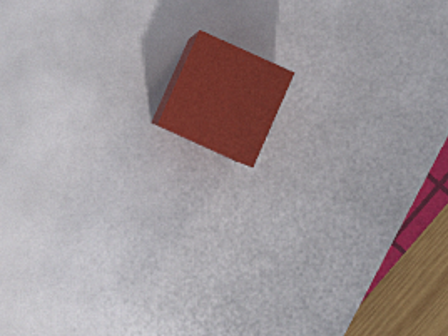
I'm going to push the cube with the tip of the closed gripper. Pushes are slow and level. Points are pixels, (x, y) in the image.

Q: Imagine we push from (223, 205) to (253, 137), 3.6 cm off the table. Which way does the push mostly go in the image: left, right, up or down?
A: up

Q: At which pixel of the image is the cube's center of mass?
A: (218, 99)

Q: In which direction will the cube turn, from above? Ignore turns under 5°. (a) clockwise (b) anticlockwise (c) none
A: b
